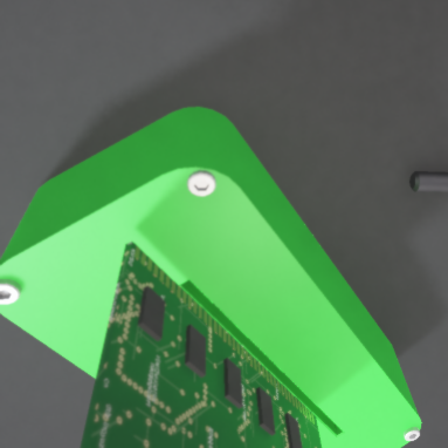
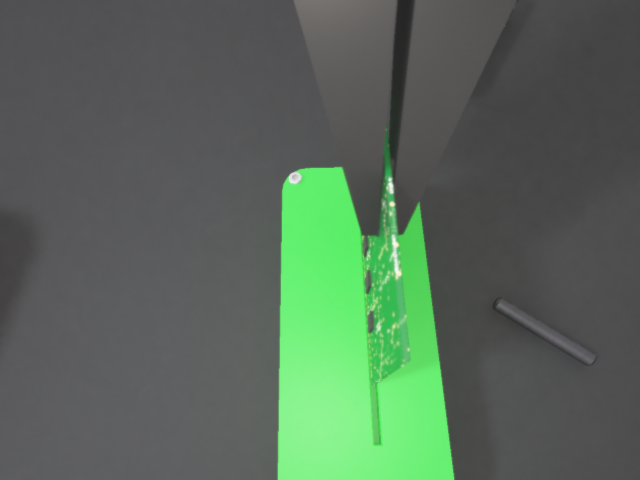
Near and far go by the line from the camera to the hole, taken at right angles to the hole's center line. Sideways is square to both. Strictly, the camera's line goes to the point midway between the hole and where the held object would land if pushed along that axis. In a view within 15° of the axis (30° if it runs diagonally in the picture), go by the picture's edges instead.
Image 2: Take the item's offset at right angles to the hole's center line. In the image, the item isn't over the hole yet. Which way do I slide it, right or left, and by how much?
Right, 7.6 mm

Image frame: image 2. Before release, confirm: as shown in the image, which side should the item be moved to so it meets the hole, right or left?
Right

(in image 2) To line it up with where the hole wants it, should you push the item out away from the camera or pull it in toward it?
Pull in

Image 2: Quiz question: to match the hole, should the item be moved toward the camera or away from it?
Toward it
